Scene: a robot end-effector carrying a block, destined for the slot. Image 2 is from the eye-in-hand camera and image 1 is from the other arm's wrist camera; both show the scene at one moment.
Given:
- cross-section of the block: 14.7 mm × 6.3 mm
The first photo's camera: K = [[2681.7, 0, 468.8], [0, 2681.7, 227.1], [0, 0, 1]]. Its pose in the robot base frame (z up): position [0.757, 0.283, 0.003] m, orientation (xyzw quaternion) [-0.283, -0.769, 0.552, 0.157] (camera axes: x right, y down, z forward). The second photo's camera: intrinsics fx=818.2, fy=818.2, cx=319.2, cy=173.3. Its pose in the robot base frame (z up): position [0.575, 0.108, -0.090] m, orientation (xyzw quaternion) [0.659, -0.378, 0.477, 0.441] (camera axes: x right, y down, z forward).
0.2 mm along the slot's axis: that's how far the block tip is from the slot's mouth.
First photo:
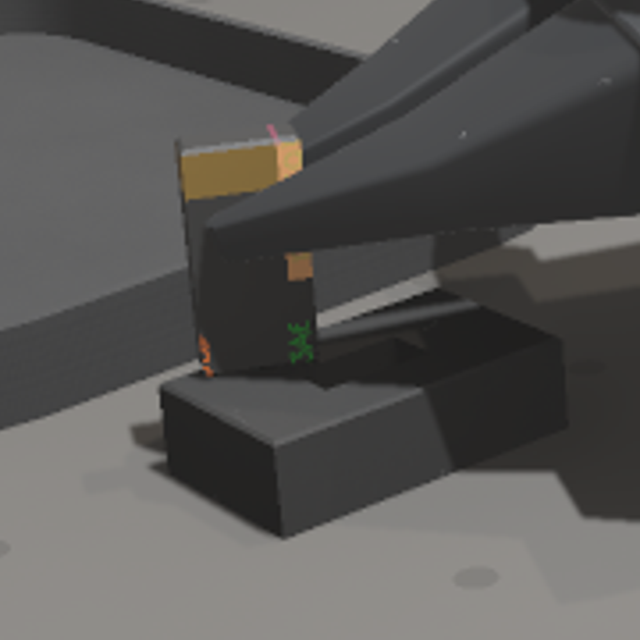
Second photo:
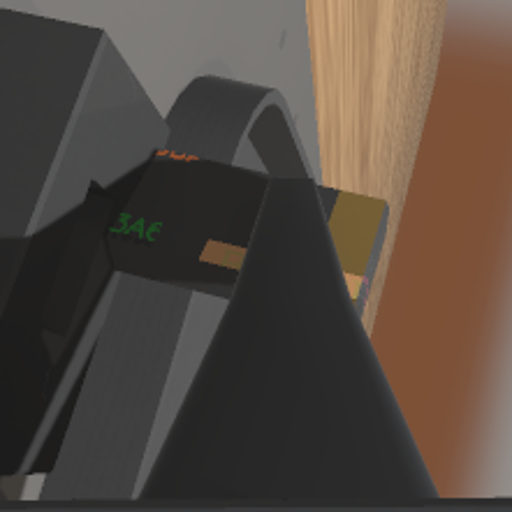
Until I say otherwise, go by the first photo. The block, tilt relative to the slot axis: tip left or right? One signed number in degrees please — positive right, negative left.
0
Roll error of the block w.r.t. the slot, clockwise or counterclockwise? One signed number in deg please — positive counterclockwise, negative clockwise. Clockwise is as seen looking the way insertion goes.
-25
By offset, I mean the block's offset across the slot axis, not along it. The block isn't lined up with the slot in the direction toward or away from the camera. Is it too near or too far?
Too far
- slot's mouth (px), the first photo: [360, 362]
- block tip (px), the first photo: [259, 361]
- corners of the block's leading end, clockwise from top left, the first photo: [203, 361], [308, 346], [315, 361], [208, 377]
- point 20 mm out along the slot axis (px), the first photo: [346, 212]
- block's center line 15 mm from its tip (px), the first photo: [248, 250]
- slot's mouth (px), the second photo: [78, 258]
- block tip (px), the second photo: [133, 206]
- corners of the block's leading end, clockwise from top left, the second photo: [154, 154], [158, 182], [112, 262], [105, 235]
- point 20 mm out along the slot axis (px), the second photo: [256, 304]
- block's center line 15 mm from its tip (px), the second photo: [251, 235]
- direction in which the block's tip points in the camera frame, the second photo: [-0.96, -0.22, 0.17]
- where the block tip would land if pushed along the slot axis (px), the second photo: [132, 206]
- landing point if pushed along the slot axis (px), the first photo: [259, 363]
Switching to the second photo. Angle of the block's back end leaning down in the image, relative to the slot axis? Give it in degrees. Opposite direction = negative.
0
